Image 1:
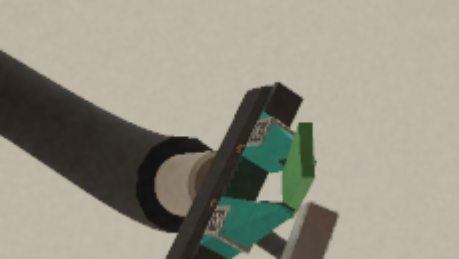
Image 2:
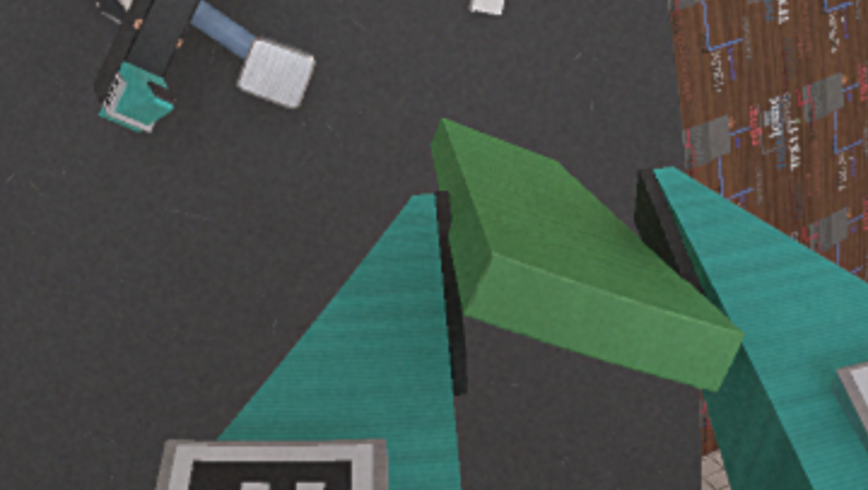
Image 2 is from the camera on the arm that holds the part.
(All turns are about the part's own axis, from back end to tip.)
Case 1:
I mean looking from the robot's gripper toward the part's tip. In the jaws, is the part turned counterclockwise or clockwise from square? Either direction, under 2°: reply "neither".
Clockwise

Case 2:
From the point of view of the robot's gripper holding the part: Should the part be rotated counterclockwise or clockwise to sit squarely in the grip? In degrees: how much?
27° counterclockwise

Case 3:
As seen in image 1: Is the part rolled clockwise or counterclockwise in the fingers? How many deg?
27° counterclockwise

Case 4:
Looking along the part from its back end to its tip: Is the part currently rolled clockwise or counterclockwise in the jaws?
Clockwise
